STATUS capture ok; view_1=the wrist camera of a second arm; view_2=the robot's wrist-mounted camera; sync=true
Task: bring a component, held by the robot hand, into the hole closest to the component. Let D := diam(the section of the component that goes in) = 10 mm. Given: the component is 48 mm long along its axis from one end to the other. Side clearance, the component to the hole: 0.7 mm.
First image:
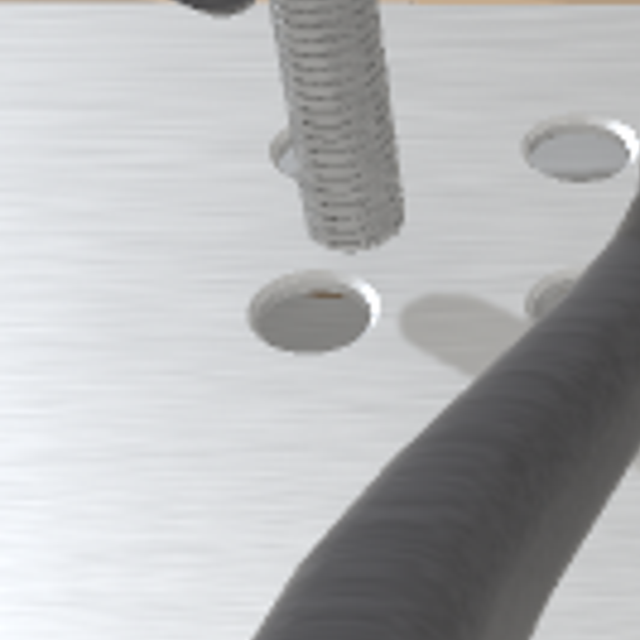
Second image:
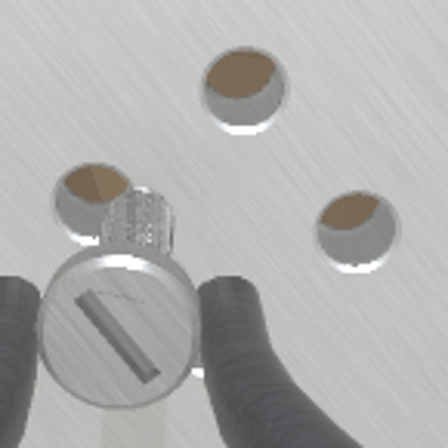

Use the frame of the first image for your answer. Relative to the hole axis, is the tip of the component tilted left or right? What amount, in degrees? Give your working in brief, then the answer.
Tip at x=356, y=222
20 mm back along its center line: x=332, y=57
If it were straight, that would be at x=348, y=56
The difference has a component of 16.2 px left
At about 10.78 px/mm, that's 16.2 / 10.78 = 1.5 mm
Its tail end leans asin(1.5 / 20) = 4° that way, so its tip points right
=> Right, 4°

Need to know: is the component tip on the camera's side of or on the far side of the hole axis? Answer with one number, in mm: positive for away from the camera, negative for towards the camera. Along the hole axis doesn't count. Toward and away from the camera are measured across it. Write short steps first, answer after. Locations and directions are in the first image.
The first image: tip at x=356, y=222, hole at x=313, y=310
The second image: tip at x=140, y=220, hole at x=94, y=204
Let g be the gap along the axis, d the offset away from the first image's camera, and s the offset to the right in the first image
s ≈ 4.7 mm
In the first image it looks 8.4 mm out along the axis: 0.77 g + 0.64 d - 0.01 s = 8.4
In the second image it looks 1.7 mm out along the axis: 0.32 g - 0.71 d + 0.63 s = 1.7
Solving: g = 6.9 mm, d = 4.9 mm
=> +4.9
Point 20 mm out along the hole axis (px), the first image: x=303, y=148
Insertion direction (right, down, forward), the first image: [-0.07, 0.82, 0.57]
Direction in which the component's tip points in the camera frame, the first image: [0.00, 0.81, 0.59]
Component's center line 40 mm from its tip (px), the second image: x=122, y=313
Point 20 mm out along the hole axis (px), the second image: x=90, y=251
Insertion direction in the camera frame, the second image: [0.03, -0.37, 0.93]
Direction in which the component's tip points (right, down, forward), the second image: [0.09, -0.32, 0.94]
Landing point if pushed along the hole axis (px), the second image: x=140, y=204
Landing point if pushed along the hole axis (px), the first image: x=359, y=276

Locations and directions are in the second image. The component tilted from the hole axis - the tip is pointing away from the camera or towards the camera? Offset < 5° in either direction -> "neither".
neither

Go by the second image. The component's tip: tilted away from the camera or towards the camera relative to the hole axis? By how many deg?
Away, 3°

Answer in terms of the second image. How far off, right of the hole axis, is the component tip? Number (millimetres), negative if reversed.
+6.7

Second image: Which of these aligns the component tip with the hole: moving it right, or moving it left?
Left
